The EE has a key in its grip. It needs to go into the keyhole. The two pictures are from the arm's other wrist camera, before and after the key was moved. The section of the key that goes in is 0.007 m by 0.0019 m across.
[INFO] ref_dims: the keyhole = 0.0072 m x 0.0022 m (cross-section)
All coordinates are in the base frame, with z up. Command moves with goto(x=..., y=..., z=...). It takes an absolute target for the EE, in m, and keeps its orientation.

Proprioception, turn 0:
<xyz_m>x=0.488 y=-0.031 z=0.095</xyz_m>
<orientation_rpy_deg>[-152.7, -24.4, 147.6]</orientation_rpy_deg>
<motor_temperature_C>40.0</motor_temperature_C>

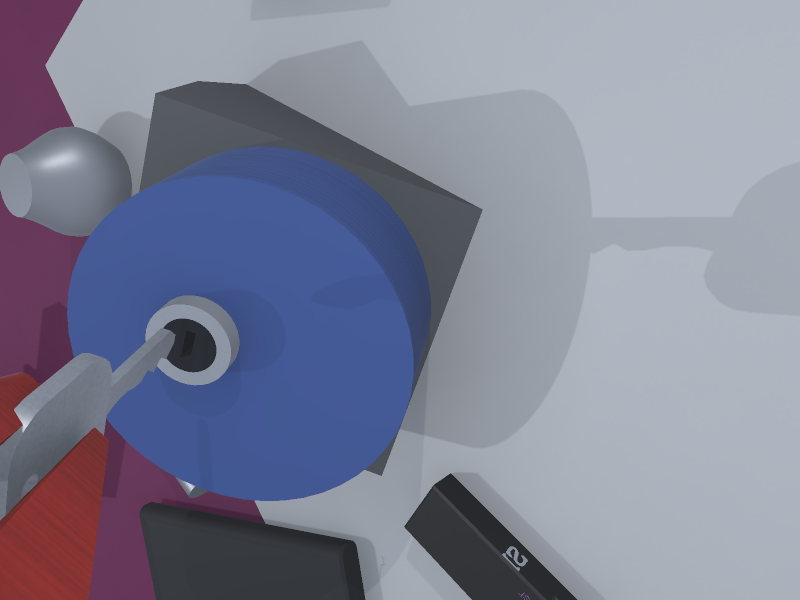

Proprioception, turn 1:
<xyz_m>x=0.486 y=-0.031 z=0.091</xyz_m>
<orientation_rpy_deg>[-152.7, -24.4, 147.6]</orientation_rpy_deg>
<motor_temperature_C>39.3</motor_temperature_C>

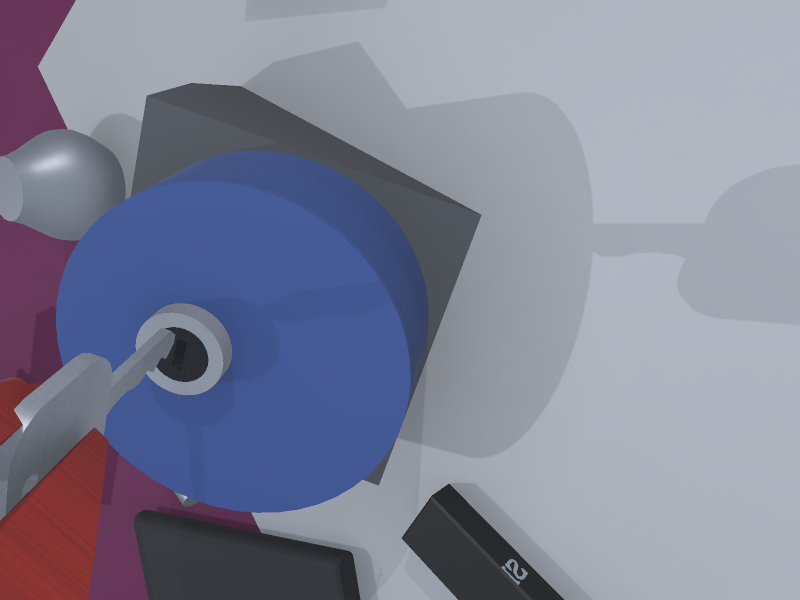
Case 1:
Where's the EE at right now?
x=0.486 y=-0.031 z=0.091
